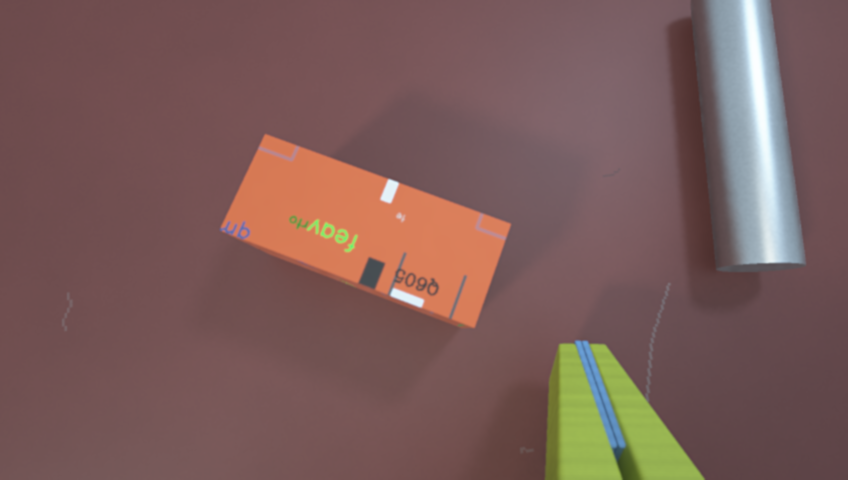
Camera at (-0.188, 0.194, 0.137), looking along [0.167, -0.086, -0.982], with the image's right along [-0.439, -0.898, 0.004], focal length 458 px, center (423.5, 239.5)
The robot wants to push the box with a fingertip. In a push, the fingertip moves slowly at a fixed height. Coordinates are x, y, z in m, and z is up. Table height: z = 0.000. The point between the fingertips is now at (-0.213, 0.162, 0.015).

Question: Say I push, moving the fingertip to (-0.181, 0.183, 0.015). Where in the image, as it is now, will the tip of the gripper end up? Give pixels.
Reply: (447, 285)

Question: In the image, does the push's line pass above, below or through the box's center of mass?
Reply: Through it

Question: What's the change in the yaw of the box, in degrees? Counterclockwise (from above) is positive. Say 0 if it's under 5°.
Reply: 0
